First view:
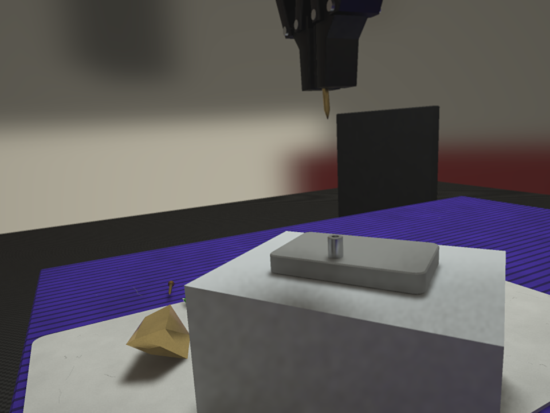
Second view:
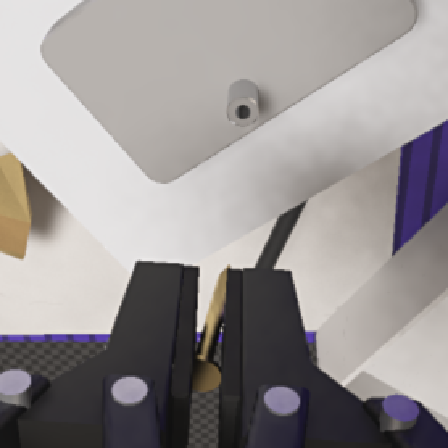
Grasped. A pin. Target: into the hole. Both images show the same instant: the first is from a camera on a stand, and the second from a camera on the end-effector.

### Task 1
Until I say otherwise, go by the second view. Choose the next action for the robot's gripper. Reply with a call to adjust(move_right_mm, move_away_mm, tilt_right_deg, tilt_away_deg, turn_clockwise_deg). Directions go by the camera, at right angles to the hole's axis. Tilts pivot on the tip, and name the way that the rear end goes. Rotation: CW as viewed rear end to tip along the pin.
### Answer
adjust(1.5, -1.9, 7, 1, 0)
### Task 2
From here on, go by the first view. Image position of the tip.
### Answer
[327, 119]
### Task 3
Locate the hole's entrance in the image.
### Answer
[335, 236]
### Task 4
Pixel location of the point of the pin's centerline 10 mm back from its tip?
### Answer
[326, 99]
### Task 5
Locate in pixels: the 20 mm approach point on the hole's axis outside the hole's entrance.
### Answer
[334, 199]
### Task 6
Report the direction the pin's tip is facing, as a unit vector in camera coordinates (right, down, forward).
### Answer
[0.09, 0.99, 0.07]
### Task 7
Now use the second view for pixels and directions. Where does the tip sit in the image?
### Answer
[229, 265]
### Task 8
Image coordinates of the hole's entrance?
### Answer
[242, 112]
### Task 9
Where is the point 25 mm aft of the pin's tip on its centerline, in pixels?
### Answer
[205, 354]
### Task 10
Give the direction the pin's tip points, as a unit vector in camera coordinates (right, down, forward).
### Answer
[0.19, -0.54, 0.82]
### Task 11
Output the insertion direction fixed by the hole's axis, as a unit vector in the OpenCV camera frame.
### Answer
[0.06, -0.56, 0.82]
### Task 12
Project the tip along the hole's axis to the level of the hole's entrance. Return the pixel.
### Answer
[236, 118]
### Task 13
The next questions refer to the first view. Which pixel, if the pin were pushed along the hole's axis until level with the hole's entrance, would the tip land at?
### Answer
[330, 236]
